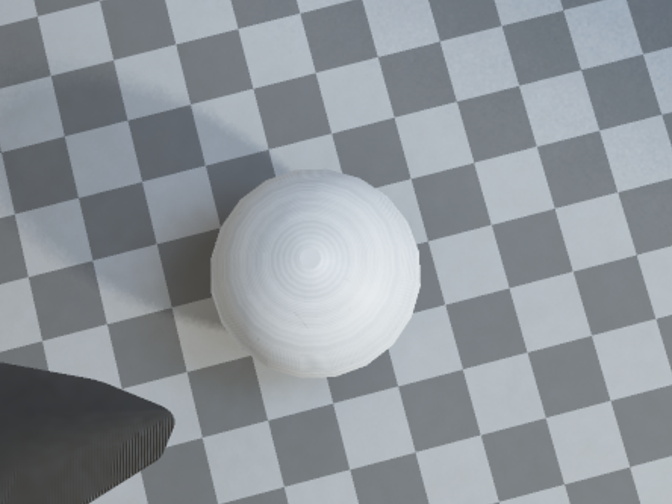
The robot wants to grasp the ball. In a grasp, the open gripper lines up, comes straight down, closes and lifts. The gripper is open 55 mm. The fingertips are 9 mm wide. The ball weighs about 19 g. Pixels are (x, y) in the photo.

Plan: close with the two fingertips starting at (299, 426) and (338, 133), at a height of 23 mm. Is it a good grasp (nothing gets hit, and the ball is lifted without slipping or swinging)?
Yes.
